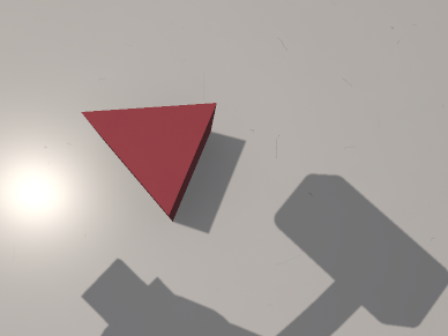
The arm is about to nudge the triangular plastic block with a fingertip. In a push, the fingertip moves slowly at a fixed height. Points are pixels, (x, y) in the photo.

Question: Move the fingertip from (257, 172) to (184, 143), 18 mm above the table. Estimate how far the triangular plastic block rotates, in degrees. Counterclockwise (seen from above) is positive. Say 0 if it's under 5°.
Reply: 23
